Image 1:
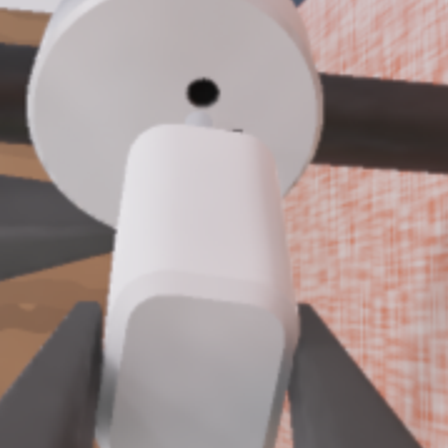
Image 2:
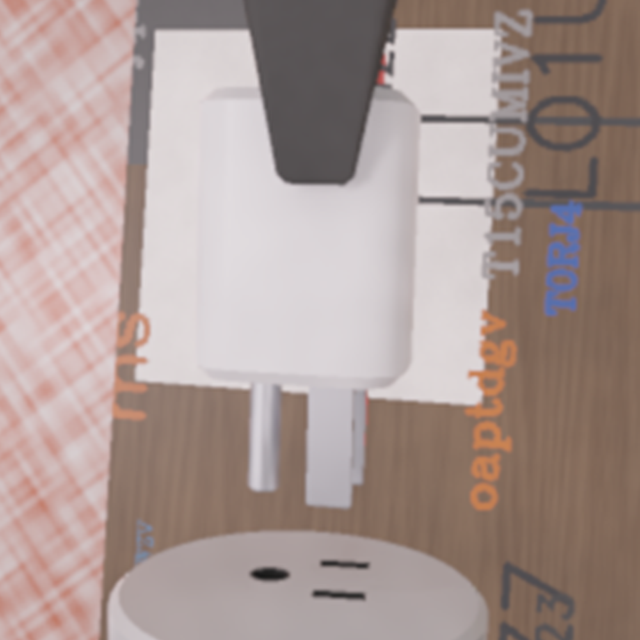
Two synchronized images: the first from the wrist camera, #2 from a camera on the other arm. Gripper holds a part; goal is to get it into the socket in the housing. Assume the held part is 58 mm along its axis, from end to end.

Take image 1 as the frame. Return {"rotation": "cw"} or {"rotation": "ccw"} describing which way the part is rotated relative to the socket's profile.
{"rotation": "cw"}

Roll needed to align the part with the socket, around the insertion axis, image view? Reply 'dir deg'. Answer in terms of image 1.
ccw 5

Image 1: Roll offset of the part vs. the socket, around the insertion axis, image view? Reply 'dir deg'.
cw 5

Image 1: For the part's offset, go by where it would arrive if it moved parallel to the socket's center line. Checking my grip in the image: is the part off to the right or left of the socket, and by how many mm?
Left, 1.3 mm

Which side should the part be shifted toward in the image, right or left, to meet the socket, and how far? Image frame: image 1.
Right, 1.3 mm

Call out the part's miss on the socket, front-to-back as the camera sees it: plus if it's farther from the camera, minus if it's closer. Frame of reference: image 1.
-1.2 mm

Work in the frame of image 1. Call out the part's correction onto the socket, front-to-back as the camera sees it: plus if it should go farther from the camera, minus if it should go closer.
+1.2 mm
